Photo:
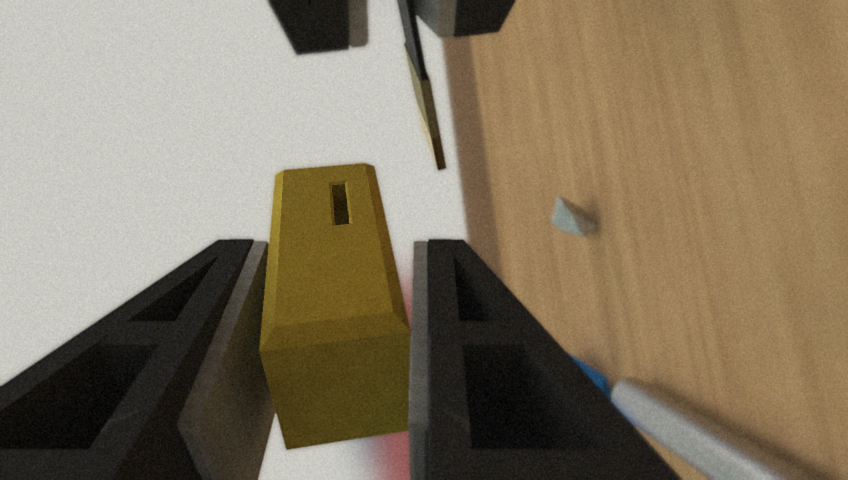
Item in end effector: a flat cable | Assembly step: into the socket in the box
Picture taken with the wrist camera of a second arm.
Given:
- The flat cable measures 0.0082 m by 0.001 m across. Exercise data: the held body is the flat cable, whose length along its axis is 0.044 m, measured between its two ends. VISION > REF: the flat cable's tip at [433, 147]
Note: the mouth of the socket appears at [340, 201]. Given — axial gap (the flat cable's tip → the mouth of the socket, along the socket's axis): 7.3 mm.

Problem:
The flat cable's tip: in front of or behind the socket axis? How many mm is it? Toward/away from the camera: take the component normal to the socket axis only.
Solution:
in front, 1.8 mm

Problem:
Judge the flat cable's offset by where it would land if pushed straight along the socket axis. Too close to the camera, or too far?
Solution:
Too close.

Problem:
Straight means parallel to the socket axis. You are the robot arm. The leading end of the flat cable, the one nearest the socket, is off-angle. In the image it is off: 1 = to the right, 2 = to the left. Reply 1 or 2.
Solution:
1

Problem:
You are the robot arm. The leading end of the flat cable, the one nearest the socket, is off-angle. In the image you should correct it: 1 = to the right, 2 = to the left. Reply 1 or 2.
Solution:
2

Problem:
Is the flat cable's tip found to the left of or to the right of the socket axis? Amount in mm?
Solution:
right, 10.6 mm

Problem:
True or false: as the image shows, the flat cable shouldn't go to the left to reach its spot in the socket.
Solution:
False

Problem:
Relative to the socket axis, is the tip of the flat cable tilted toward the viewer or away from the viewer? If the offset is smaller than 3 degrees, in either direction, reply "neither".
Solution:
away

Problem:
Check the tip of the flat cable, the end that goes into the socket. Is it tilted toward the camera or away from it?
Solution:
Away from it
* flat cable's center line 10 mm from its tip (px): [416, 59]
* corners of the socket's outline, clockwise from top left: [331, 183], [344, 181], [349, 222], [334, 223]
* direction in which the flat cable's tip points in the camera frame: [0.17, 0.69, 0.71]
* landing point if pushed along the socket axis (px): [433, 206]
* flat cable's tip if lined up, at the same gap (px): [333, 143]
